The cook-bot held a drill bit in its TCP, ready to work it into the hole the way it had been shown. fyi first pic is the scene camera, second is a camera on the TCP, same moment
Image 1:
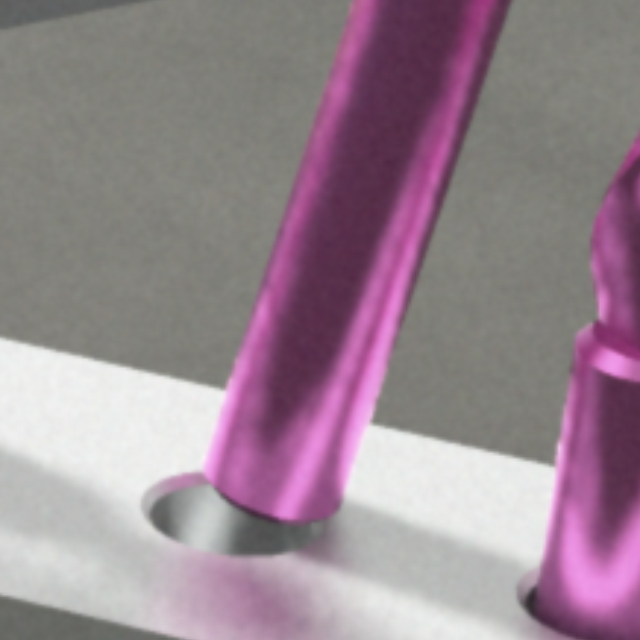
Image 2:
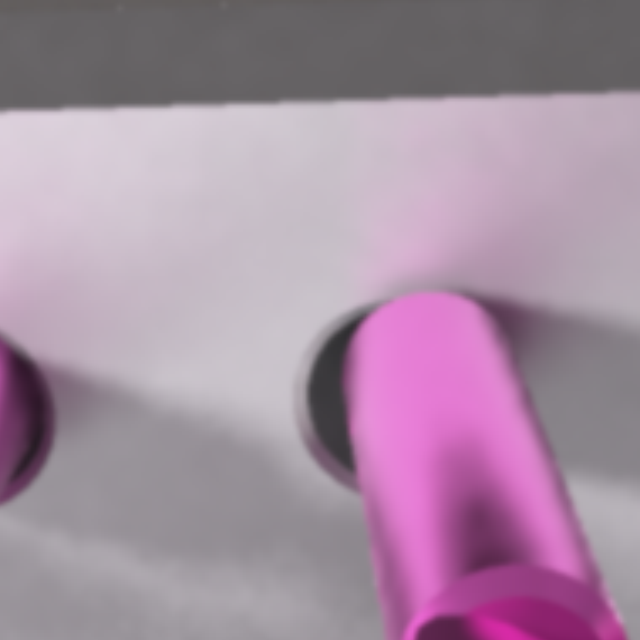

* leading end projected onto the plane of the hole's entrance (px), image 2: x=429, y=366
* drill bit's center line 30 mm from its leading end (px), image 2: x=476, y=544
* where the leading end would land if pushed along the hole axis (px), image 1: x=266, y=505
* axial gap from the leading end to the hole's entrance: 1 mm
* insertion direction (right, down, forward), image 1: [-0.09, 0.88, 0.47]
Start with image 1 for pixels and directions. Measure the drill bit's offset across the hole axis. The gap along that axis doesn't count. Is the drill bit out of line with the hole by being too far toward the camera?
No
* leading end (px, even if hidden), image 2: x=428, y=371
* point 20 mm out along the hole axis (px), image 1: x=264, y=266
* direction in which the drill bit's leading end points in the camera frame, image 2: [-0.12, -0.29, 0.95]
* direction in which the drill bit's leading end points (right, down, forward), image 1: [-0.26, 0.85, 0.46]
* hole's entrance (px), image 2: x=400, y=403
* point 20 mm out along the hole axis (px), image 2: x=368, y=534
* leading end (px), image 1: x=268, y=495
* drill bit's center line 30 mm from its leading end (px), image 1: x=388, y=133
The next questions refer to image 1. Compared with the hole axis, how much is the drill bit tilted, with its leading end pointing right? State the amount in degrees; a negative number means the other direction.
-10
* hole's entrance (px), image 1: x=232, y=513
